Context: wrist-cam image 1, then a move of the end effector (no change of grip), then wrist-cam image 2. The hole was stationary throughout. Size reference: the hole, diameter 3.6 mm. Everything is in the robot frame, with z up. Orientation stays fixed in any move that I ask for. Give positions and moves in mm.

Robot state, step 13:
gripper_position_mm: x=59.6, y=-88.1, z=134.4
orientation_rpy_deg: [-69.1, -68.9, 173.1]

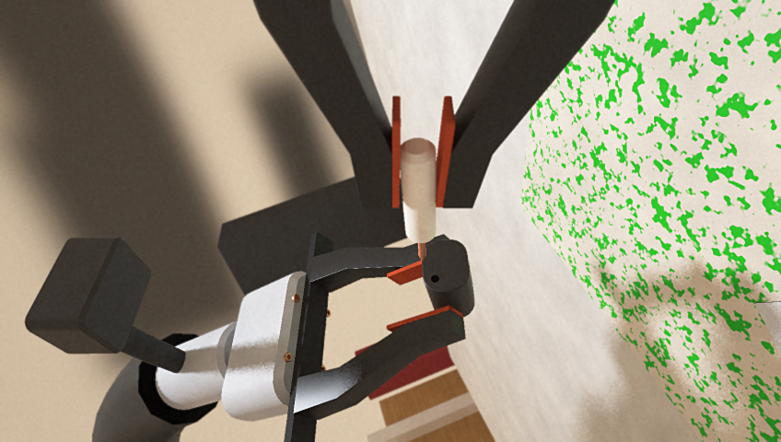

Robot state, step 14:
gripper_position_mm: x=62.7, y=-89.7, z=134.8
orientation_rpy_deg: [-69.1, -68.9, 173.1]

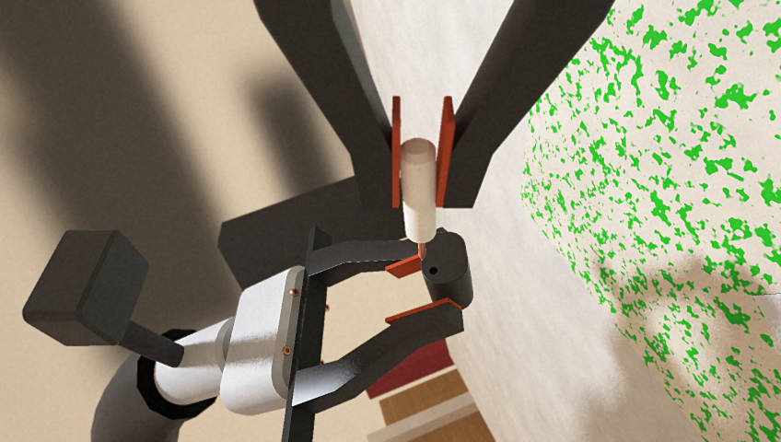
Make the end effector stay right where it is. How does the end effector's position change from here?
x=0.0, y=0.0, z=0.0
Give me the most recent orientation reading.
[-69.1, -68.9, 173.1]
